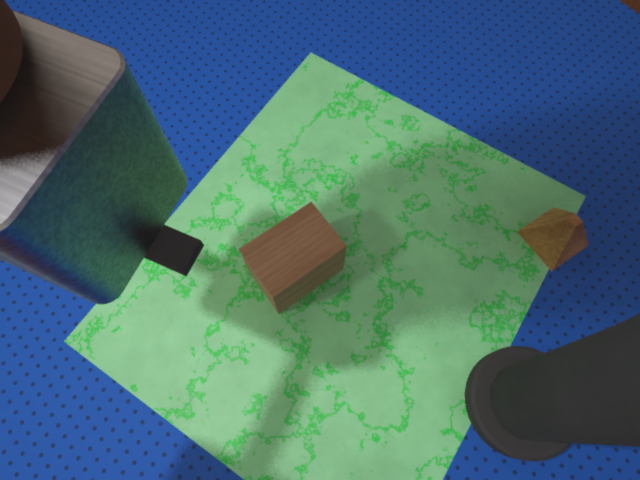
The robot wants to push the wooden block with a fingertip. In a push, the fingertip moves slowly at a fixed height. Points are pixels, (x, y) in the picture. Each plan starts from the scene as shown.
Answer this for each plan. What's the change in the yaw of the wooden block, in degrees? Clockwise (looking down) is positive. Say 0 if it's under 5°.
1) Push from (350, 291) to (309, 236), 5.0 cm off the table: -48
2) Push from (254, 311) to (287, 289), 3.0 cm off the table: -25
